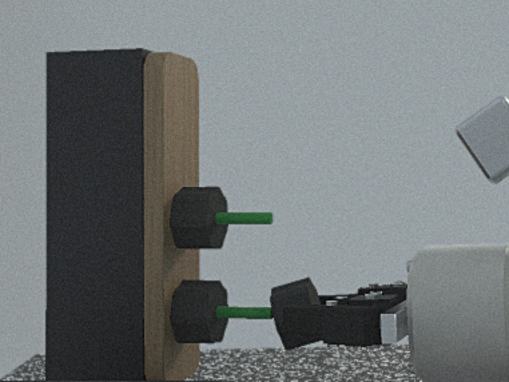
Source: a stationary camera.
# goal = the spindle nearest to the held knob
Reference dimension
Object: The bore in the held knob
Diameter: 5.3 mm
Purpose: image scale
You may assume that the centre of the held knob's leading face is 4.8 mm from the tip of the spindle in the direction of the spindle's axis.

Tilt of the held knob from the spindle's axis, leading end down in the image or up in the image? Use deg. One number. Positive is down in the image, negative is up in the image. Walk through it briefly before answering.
Leading end at (280, 319)
10 mm back along its center line: (302, 313)
If it were straight, that would be at (303, 320)
The difference has a component of 6.9 px up in the image
At about 2.42 px/mm, that's 6.9 / 2.42 = 2.9 mm
Its back end leans asin(2.9 / 10) = 17° that way, so its leading end points down in the image
Answer: 17

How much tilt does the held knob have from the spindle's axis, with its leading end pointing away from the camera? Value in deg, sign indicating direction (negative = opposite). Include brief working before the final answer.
If it were straight, the held knob would be seen about 73° from end-on
It's seen about 79° from end-on
Its back end leans 79 - 73 = 6° farther from the camera, so its leading end points closer to the camera
Answer: -6

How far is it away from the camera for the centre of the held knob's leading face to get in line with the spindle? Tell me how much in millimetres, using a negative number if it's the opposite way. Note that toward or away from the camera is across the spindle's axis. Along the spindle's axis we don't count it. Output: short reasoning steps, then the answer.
Leading end at (280, 319), spindle at (272, 313)
Gap along the axis ≈ 4.8 mm
Pushed straight on, it lands at (269, 319)
Its miss has a component of 2.6 px closer to the camera
Scale that way ≈ 0.71 px/mm
Offset = 2.6 / 0.71 = 3.7 mm
Answer: 3.7
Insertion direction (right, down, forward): [-0.98, 0.02, 0.20]
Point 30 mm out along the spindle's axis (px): (340, 314)
